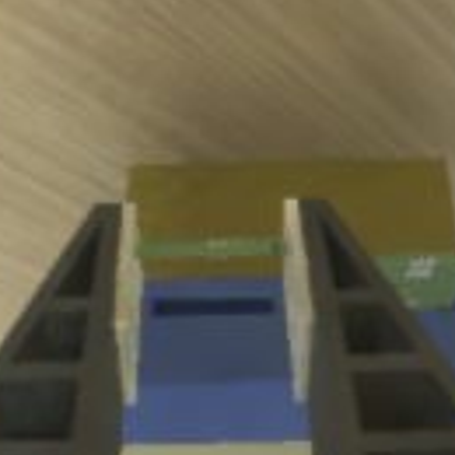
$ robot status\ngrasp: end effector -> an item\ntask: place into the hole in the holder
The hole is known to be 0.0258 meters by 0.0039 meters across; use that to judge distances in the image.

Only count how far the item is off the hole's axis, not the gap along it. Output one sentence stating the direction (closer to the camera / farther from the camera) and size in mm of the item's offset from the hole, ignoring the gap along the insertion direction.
The item is 4.0 mm closer to the camera.
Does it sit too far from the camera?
No.
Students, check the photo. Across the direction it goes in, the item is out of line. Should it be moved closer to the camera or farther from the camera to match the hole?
Farther
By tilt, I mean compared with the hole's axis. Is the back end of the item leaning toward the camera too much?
Yes
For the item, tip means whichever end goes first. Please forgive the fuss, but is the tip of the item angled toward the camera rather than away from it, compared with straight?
No
